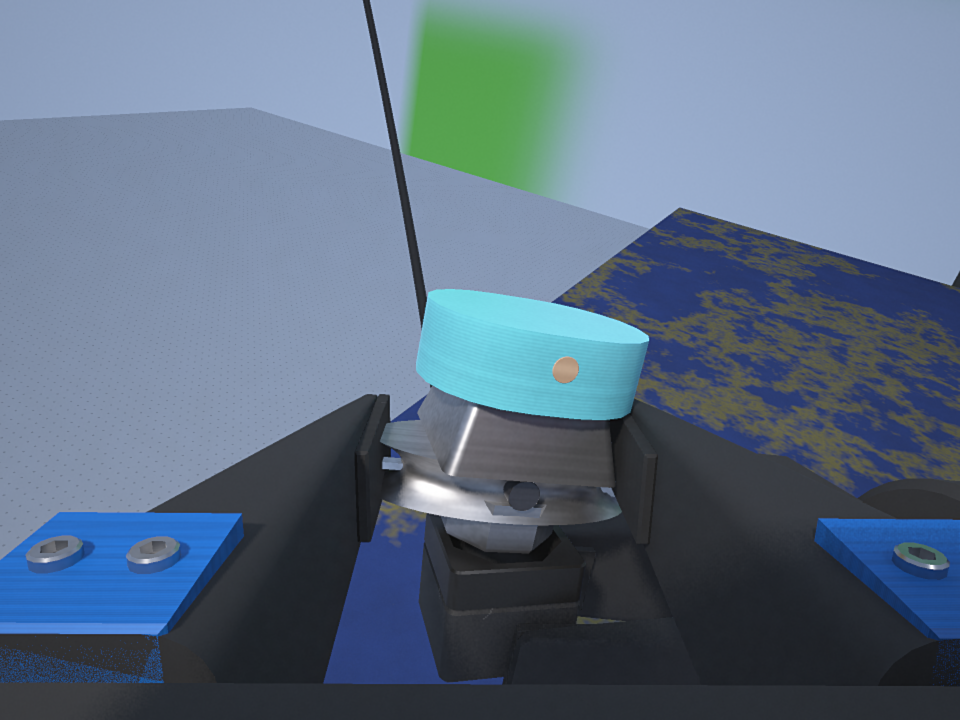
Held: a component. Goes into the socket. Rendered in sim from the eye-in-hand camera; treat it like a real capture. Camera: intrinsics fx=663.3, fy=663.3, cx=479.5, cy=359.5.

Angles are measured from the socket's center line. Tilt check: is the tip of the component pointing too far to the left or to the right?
left
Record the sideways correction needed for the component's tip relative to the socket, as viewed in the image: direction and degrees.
Right, 5°
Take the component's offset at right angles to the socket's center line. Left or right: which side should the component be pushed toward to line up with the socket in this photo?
right
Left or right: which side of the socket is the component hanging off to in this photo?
left
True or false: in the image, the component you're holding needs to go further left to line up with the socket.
False
